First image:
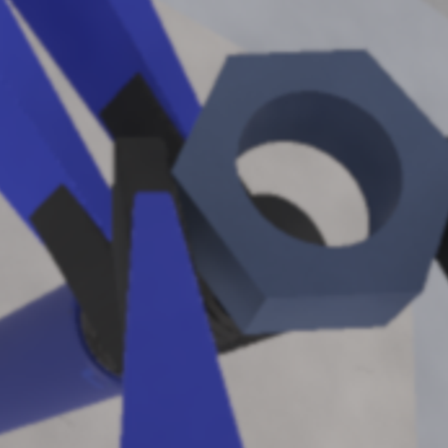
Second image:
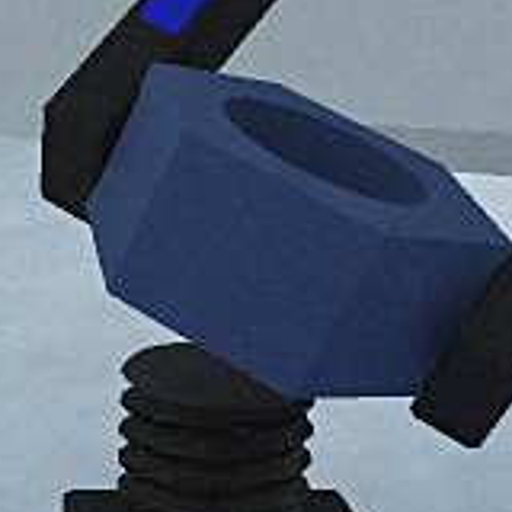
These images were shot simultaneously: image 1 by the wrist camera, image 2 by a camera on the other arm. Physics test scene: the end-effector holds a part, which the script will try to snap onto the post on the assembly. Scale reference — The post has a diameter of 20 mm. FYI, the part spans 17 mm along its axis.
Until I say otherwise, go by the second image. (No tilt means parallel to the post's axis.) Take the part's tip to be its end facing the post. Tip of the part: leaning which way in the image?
Left

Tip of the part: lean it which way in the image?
Right

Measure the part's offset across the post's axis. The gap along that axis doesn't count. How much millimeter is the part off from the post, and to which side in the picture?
2.2 mm to the right

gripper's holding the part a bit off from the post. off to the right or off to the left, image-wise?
to the right

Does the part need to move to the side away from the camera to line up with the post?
Yes

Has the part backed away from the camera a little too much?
No

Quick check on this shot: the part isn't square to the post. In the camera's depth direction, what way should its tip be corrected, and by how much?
Toward the camera, 9°
